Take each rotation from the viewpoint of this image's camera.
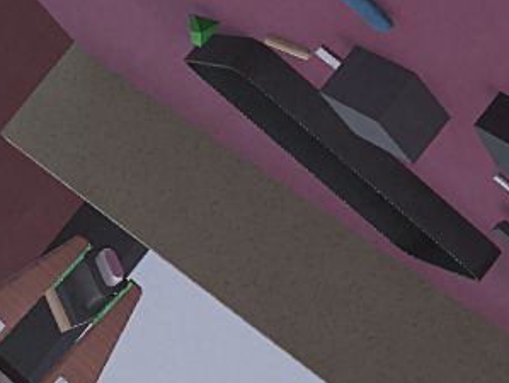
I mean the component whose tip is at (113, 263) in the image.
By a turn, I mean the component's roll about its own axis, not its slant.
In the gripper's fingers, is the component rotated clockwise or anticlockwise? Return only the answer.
Clockwise
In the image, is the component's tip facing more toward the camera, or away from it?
Toward
